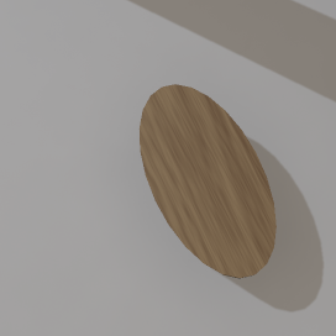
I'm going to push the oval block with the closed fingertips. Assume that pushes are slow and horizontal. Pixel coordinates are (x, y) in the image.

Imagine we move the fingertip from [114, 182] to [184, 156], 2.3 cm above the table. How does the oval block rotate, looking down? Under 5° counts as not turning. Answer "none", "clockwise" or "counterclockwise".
clockwise
